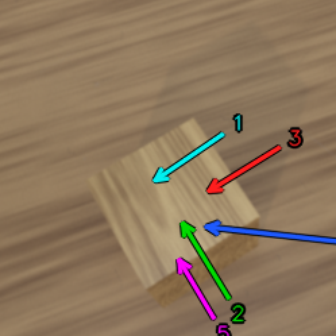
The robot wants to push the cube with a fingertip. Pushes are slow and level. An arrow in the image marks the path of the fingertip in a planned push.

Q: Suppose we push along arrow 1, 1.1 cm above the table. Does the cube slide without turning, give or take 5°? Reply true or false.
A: false
